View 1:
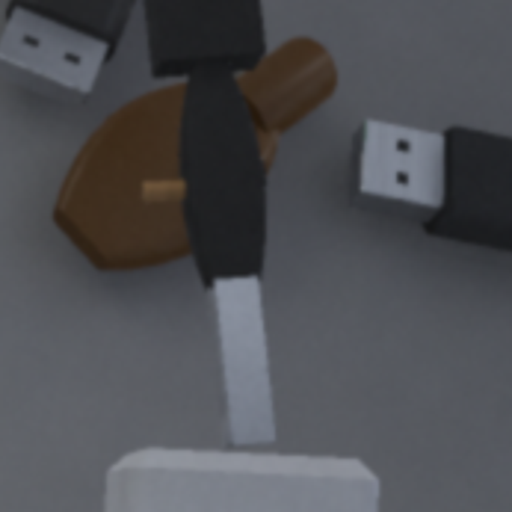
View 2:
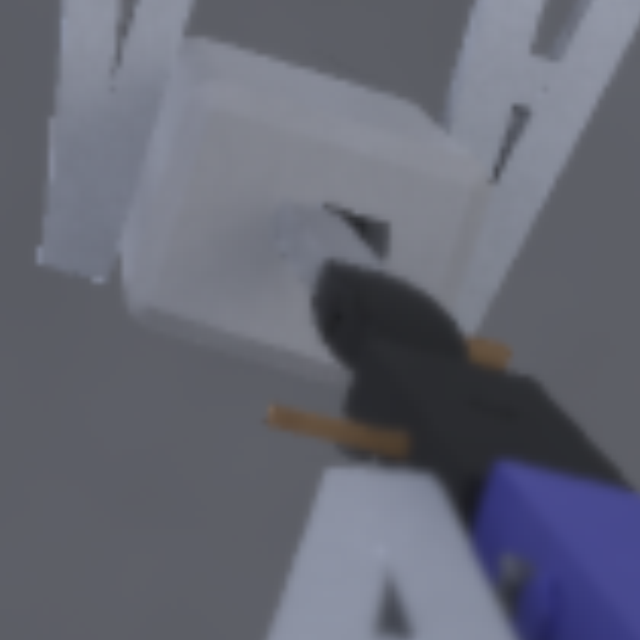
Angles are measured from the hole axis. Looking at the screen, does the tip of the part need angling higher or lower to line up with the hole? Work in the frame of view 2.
Lower
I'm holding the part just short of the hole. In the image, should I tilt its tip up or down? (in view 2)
Down
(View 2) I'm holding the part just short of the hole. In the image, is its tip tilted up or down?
Up
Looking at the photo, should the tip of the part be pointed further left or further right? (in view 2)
It should be pointed further right.
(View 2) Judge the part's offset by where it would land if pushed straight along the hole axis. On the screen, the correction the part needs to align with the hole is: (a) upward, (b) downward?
(b) downward
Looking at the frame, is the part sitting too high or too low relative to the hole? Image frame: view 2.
Too high
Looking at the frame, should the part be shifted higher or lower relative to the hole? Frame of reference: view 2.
Lower
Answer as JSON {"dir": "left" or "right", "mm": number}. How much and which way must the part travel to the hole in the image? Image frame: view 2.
{"dir": "right", "mm": 2.5}
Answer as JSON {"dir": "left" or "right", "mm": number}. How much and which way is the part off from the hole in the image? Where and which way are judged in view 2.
{"dir": "left", "mm": 2.5}
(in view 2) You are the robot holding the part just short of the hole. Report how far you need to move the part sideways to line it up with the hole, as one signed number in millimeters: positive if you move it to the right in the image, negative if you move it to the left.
+2.5 mm
